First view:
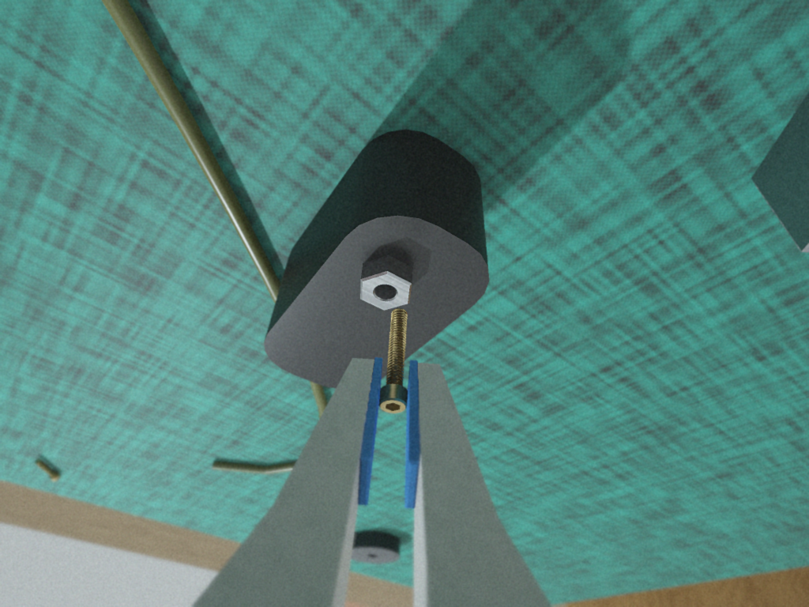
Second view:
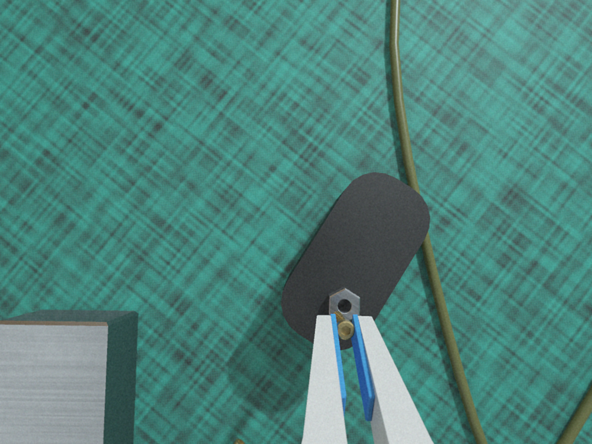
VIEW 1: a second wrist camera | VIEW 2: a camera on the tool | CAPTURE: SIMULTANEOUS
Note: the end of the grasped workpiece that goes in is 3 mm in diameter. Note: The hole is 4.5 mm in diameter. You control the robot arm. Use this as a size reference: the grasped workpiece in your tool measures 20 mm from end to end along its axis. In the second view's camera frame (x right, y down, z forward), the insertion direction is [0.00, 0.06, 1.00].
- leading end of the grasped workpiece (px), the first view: (399, 313)
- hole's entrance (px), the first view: (385, 292)
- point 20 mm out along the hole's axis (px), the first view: (377, 378)
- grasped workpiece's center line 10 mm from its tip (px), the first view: (396, 356)
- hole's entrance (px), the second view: (344, 306)
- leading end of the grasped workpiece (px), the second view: (337, 315)
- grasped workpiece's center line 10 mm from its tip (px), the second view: (341, 322)
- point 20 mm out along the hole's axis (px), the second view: (354, 318)
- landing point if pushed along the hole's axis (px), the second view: (335, 311)
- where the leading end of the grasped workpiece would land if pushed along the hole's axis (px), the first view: (401, 287)
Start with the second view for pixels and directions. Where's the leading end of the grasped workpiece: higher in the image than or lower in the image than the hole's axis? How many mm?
1.8 mm lower
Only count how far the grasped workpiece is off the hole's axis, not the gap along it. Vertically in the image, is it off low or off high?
Low
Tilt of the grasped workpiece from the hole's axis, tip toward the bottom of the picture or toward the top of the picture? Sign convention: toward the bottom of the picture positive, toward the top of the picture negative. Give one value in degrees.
0
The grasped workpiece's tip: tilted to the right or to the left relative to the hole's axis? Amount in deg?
0°
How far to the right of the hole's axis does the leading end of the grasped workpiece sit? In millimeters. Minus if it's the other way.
-3.1
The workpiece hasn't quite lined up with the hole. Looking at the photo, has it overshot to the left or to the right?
It has overshot to the left.
